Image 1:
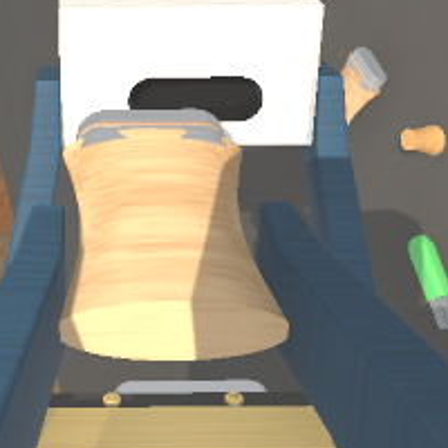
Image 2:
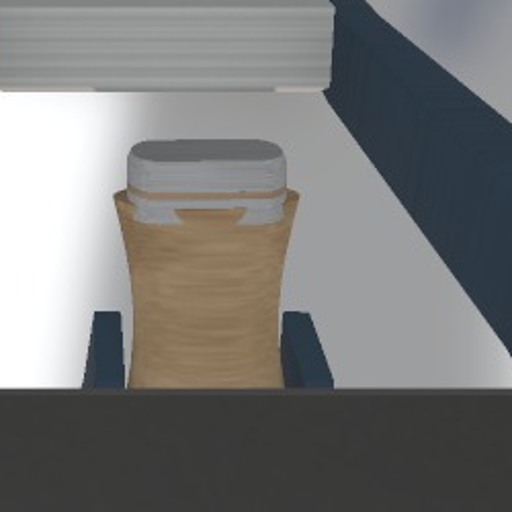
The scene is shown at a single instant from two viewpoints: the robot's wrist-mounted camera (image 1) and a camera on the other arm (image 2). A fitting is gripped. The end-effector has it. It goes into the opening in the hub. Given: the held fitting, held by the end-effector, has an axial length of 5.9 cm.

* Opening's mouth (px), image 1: (195, 100)
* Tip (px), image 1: (149, 131)
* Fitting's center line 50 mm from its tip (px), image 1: (168, 290)
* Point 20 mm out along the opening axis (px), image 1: (207, 137)
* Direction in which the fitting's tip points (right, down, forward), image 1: [0.02, -0.47, 0.88]
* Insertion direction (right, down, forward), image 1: [0.01, -0.37, 0.93]
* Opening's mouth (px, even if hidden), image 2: (146, 68)
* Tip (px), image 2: (206, 149)
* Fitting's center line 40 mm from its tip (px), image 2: (205, 349)
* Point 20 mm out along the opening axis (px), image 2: (145, 167)
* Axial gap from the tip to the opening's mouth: 16 mm
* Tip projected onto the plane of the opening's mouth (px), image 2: (209, 68)
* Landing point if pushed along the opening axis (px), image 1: (144, 100)
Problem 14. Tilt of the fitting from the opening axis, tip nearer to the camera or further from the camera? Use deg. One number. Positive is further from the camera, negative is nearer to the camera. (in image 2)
6
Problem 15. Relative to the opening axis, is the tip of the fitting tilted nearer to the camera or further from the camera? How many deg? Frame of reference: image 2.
Further, 6 degrees
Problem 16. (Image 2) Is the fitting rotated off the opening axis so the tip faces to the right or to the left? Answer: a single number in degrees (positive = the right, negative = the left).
-1
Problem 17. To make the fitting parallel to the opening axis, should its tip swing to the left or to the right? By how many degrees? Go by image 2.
Right, 1 degree
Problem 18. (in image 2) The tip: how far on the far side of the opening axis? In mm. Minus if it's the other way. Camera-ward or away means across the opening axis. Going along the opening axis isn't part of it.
1
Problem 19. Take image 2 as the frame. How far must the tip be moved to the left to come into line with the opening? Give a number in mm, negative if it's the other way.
11
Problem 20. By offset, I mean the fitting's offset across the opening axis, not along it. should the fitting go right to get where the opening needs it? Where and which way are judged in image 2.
no
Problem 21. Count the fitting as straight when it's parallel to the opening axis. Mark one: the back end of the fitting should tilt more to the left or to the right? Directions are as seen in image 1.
right
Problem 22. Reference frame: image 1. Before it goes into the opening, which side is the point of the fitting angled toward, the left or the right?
It's angled toward the right.
